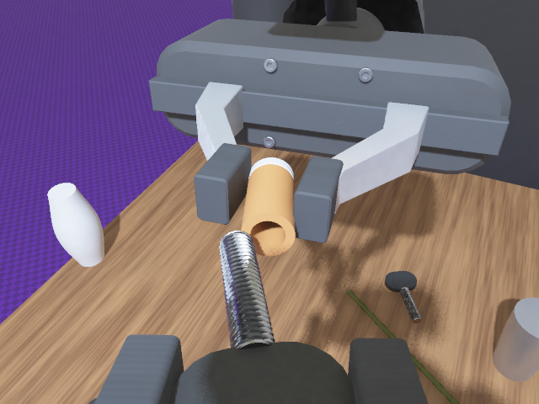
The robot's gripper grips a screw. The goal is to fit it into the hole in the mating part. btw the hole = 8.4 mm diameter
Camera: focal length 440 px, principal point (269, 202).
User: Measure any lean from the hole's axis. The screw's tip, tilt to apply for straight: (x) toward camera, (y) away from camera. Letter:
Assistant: x
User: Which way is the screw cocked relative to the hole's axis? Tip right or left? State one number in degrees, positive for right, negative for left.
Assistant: -11.2
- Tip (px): (236, 243)
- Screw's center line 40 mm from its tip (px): (261, 399)
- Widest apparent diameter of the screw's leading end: 33 px
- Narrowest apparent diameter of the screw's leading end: 26 px
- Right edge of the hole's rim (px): (285, 237)
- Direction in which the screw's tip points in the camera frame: [-0.16, -0.53, 0.84]
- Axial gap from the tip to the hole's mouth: 4 mm
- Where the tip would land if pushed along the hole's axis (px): (237, 233)
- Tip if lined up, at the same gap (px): (267, 245)
